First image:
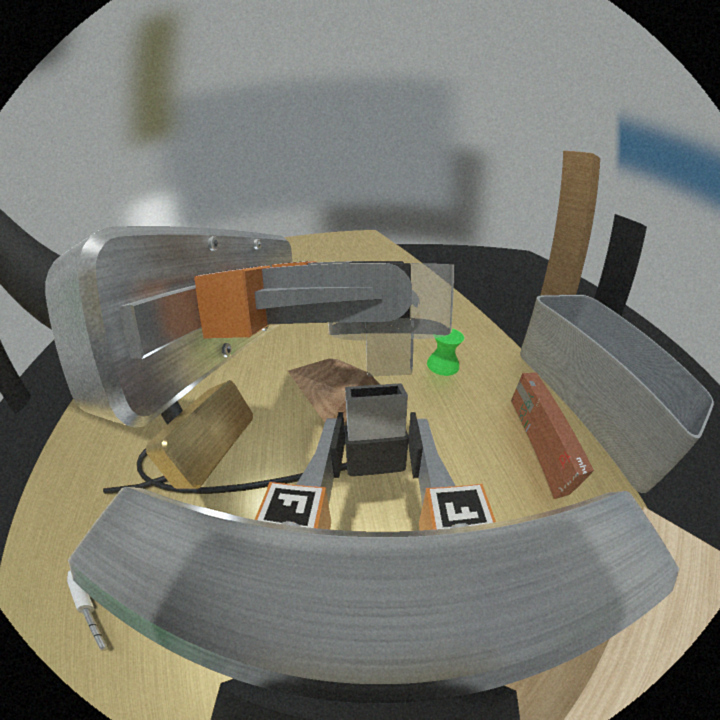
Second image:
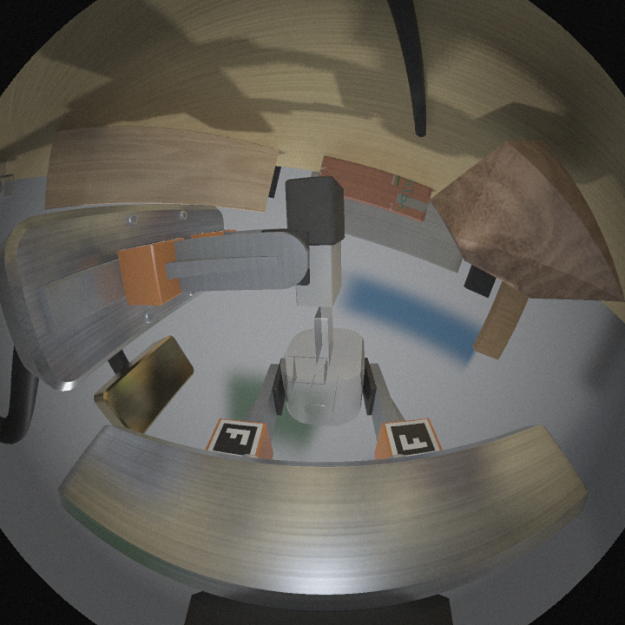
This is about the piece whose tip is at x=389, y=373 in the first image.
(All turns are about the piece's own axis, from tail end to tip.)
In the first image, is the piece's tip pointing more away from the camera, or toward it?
away
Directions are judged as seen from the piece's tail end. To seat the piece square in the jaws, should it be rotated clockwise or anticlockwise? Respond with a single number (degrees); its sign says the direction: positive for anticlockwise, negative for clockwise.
-8
